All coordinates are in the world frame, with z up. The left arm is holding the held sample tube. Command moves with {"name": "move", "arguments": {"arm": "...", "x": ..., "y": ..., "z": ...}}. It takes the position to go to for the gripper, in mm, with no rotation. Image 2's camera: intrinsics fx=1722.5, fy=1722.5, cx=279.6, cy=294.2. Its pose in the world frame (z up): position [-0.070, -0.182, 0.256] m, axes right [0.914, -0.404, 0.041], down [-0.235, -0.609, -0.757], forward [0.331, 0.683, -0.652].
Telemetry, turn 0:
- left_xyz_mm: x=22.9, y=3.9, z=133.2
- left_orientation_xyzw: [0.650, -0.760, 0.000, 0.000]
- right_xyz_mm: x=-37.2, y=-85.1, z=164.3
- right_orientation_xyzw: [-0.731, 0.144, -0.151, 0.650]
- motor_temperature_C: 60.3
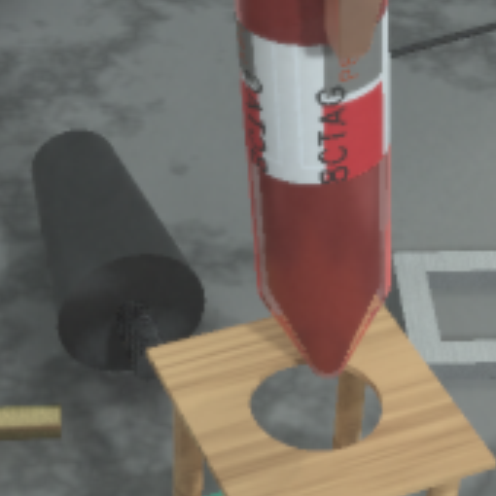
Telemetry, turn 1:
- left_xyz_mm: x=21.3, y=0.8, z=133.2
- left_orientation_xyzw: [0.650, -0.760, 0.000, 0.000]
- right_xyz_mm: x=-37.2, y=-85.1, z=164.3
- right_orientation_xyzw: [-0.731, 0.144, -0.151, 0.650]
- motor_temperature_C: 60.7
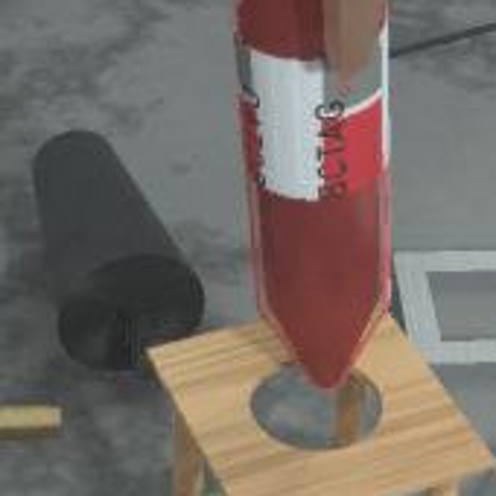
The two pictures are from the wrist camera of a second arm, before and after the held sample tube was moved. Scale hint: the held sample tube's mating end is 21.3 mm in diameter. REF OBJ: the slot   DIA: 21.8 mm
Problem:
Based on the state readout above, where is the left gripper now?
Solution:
x=21.3, y=0.8, z=133.2
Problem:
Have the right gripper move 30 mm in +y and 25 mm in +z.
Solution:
{"name": "move", "arguments": {"arm": "right", "x": -37.2, "y": -55.1, "z": 189.3}}
